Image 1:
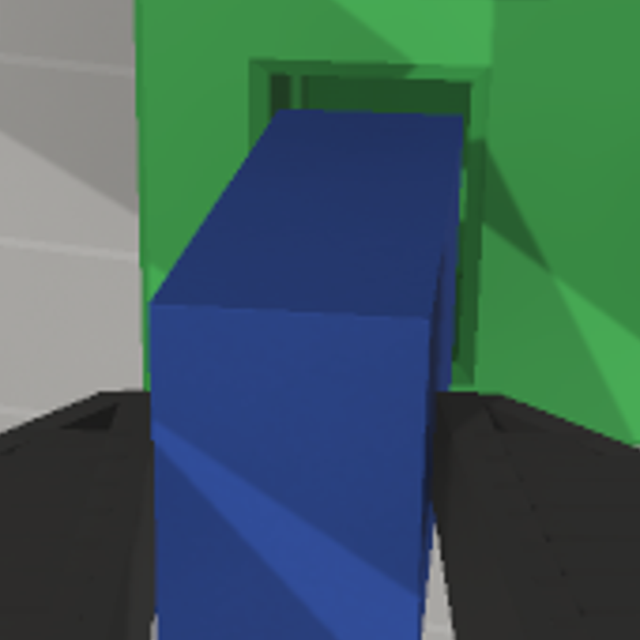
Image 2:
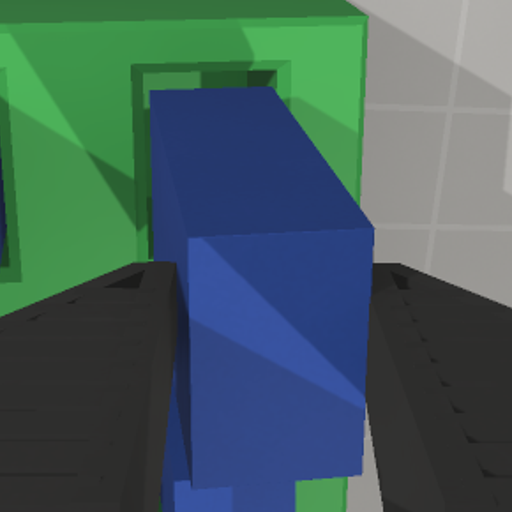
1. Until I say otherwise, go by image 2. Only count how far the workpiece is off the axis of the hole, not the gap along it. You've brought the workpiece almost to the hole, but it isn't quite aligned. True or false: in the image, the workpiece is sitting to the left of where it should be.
True
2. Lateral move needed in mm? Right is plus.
0.6 mm
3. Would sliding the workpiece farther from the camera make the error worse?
No
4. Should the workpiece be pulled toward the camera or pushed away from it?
pushed
